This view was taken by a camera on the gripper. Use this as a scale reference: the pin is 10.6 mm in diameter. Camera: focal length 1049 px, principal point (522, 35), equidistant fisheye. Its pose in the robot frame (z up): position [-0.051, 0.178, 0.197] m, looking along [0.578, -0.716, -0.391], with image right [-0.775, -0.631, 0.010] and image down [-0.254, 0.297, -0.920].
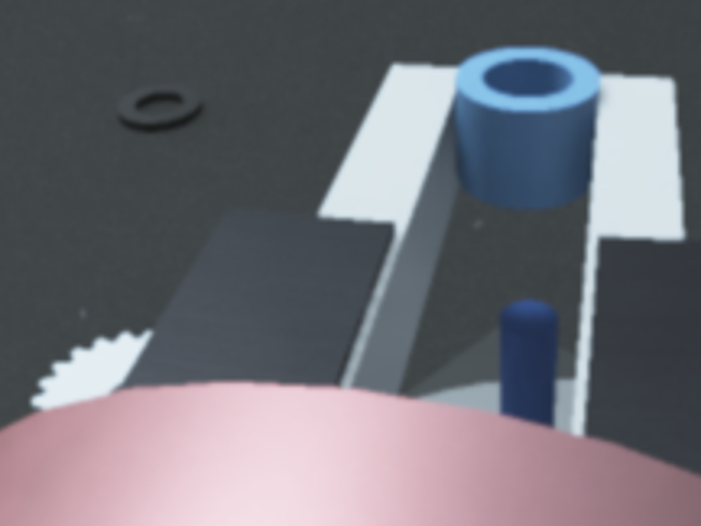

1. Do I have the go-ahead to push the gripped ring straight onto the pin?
Yes. It's lined up and straight, so push it straight on.
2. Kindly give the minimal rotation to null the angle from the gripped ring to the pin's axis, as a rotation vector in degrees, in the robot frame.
[0, 0, 0]
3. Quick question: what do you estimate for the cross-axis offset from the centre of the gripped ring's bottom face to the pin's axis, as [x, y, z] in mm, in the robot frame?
[-0.2, -1.1, 0.0]
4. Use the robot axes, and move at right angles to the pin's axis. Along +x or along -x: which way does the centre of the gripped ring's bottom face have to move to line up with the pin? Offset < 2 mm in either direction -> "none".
none
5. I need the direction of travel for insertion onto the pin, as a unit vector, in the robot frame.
[0.00, 0.00, -1.00]
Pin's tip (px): (529, 318)
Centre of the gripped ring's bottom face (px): (526, 173)
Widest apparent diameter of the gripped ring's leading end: 139 px
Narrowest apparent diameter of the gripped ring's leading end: 71 px
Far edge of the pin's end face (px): (529, 300)
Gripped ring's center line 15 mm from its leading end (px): (527, 90)
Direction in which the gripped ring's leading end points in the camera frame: [-0.01, 0.92, 0.39]
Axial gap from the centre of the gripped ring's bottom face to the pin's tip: 30.3 mm
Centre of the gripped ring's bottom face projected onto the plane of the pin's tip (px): (524, 321)
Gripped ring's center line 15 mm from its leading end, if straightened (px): (527, 90)
